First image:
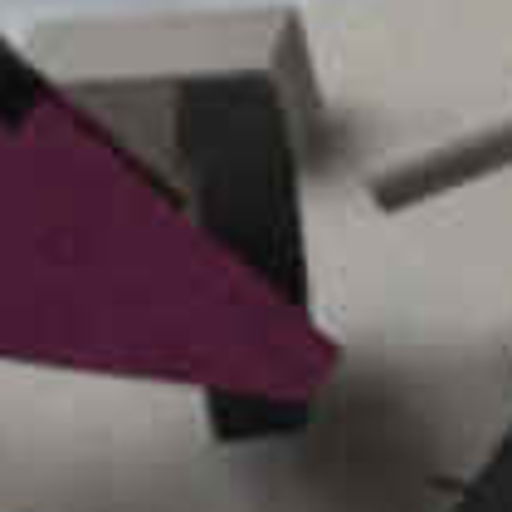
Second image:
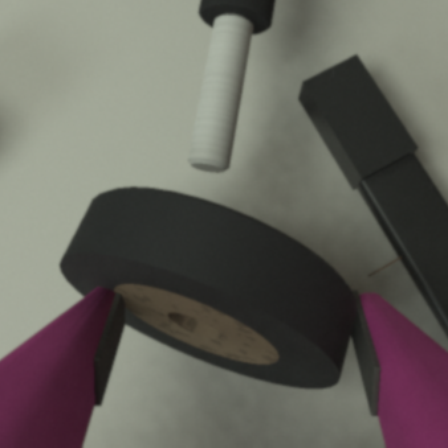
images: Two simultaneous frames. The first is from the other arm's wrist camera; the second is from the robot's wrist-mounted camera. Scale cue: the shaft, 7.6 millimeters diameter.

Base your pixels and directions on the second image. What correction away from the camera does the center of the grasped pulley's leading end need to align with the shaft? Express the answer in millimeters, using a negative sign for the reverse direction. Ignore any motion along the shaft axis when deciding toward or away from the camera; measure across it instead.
-1

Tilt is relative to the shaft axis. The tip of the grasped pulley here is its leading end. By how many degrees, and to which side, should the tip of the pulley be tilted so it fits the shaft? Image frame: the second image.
12° to the left

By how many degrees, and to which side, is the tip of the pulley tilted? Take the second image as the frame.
12° to the right

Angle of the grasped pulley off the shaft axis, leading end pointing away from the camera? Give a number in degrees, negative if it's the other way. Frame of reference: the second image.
12

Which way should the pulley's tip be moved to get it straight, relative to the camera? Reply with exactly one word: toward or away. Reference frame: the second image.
toward

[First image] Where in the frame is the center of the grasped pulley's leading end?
(285, 256)

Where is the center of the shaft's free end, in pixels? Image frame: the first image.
(372, 191)

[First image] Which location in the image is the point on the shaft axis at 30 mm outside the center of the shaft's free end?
(165, 273)

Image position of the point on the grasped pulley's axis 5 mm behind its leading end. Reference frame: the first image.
(247, 259)

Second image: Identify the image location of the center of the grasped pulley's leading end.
(219, 259)

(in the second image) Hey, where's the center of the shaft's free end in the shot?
(207, 168)

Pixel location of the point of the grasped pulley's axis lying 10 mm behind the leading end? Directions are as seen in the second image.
(198, 316)

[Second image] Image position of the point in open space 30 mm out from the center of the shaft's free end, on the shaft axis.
(175, 348)

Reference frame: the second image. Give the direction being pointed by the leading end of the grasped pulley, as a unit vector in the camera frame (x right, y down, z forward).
[0.35, -0.76, 0.55]

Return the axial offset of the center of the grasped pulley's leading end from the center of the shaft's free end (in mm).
15

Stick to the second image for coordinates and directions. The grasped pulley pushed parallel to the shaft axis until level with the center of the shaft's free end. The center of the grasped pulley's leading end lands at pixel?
(233, 174)

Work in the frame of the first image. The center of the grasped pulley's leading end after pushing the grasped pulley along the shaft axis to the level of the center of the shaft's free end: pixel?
(387, 215)
